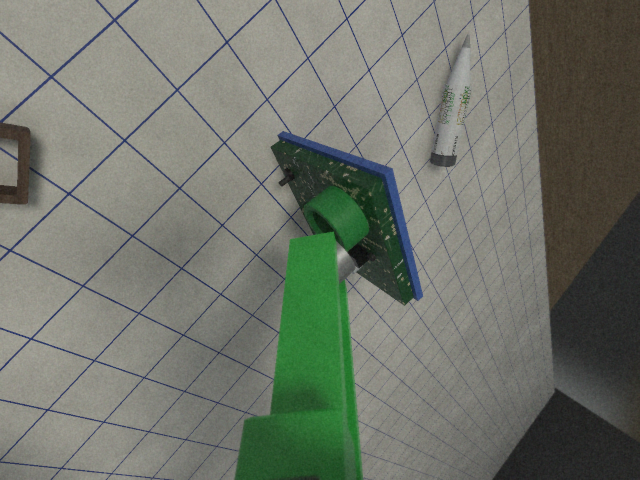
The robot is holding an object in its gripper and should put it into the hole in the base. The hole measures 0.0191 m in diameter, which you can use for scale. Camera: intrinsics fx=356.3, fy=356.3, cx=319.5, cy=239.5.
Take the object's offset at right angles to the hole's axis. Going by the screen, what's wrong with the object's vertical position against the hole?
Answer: It's low

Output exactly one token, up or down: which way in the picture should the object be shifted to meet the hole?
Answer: up

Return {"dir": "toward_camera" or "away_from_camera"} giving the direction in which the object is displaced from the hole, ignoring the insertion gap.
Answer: {"dir": "toward_camera"}
